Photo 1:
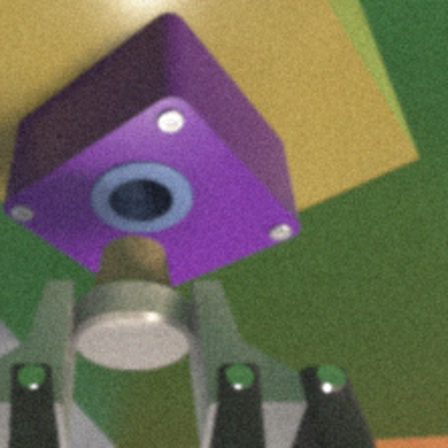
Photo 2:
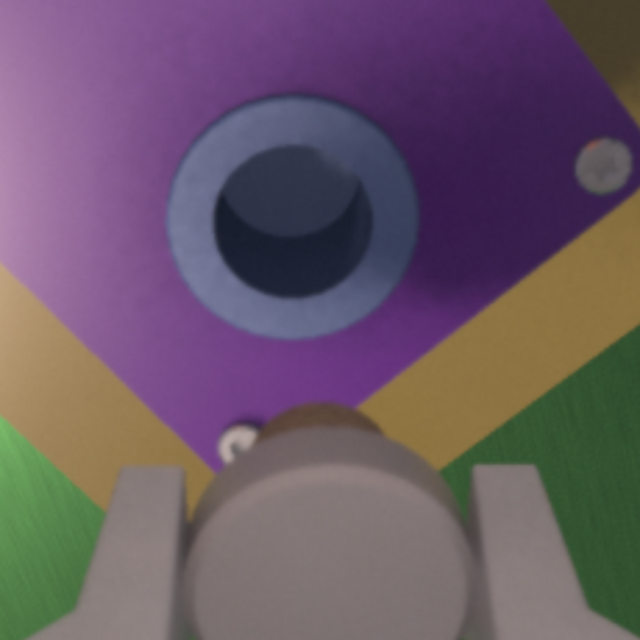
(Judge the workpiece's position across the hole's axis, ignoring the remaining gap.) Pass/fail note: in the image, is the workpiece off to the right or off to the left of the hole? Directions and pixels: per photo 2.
Off to the right
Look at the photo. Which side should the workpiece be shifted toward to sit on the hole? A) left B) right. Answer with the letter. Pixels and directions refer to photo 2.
A
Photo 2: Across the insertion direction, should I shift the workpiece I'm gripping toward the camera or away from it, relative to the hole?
I should shift it toward the camera.
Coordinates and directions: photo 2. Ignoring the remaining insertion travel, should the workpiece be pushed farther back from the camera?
No.
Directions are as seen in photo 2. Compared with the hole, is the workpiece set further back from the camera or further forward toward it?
Further back
